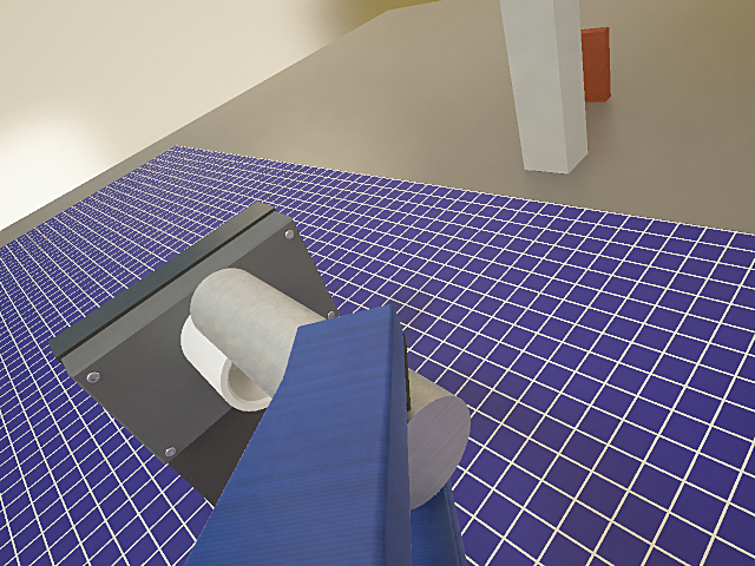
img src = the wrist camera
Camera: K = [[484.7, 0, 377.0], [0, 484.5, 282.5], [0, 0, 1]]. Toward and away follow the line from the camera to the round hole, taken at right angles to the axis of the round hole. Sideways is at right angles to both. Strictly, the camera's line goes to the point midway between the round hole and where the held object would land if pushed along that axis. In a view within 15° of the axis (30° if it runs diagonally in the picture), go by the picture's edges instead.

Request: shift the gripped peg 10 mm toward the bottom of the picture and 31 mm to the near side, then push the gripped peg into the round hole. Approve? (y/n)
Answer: No. That move goes the wrong way. Shift the gripped peg 10 mm toward the bottom of the picture and 31 mm to the far side. Then guide it straight in.
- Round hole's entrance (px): [263, 370]
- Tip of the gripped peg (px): [227, 304]
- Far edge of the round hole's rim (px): [283, 386]
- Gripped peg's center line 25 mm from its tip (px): [262, 330]
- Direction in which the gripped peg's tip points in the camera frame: [-0.65, -0.29, 0.70]
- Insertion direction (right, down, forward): [-0.65, -0.29, 0.71]
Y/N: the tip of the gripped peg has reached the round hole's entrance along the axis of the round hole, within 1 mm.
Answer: Yes
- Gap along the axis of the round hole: 0 mm
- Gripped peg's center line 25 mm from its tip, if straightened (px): [262, 330]
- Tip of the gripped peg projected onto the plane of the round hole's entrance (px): [227, 304]
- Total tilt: 0 degrees
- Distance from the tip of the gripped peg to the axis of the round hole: 33 mm
